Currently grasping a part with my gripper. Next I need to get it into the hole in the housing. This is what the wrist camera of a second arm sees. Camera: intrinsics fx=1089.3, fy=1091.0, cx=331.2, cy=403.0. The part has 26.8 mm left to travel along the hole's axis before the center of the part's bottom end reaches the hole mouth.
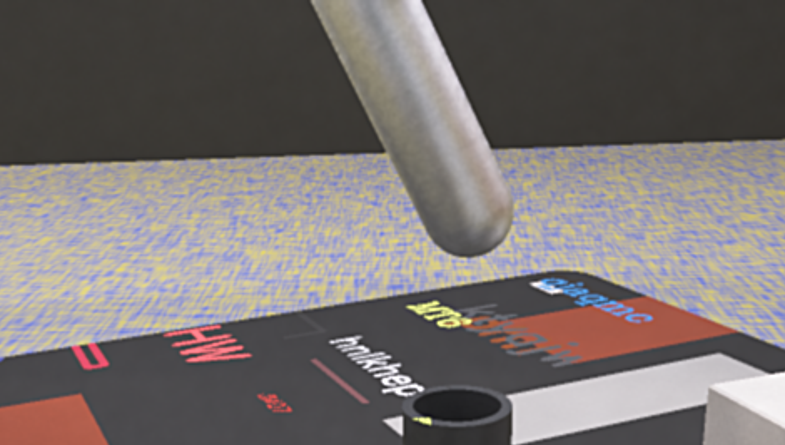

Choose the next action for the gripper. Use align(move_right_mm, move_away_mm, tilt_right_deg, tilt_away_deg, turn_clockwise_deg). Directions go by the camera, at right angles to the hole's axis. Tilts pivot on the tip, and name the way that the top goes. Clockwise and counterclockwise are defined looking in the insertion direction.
align(-5.2, -3.7, 25, 1, 0)
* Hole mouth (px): [457, 405]
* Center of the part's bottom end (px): [487, 251]
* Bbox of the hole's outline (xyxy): [412, 389, 501, 422]
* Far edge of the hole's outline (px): [457, 389]
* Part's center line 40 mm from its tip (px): [381, 32]
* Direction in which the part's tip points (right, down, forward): [0.47, 0.84, 0.29]
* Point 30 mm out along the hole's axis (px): [456, 238]
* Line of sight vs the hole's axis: 68.2 degrees
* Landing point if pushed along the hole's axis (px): [486, 397]
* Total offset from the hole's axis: 6.4 mm
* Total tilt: 25.3 degrees
